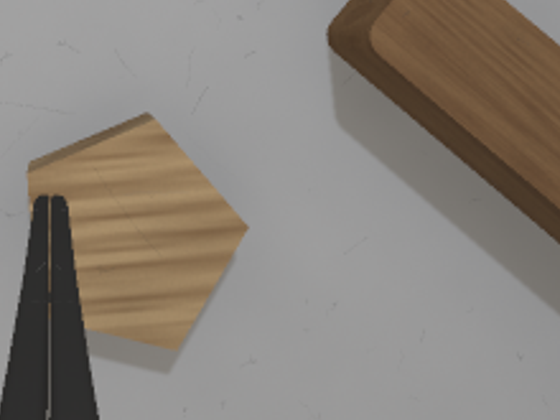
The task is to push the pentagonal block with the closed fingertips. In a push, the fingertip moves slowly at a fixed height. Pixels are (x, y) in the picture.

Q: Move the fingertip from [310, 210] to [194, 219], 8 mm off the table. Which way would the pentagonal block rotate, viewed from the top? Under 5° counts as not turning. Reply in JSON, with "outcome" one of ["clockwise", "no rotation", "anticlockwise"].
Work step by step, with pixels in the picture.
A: In the picture, it goes mostly left.
The center of mass is at [125, 228].
The push's line passes through the center of mass.
Pushing left, through the center of mass, slides it with almost no turn.
Answer: {"outcome": "no rotation"}
